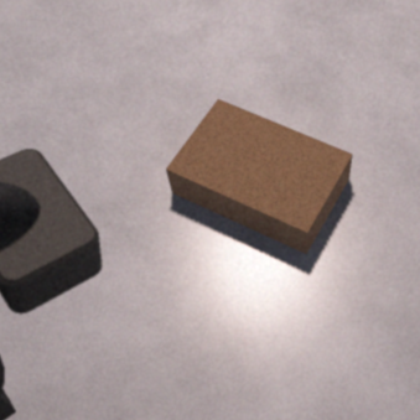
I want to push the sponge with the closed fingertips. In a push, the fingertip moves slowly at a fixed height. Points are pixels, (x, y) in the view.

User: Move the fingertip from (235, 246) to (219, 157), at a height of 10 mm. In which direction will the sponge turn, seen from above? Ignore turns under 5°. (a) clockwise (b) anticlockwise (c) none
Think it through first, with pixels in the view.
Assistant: In the view, it goes mostly up.
The center of mass is at (260, 173).
The push's line passes left of the center of mass.
Pushing up, left of the center of mass, turns it clockwise.
Answer: a
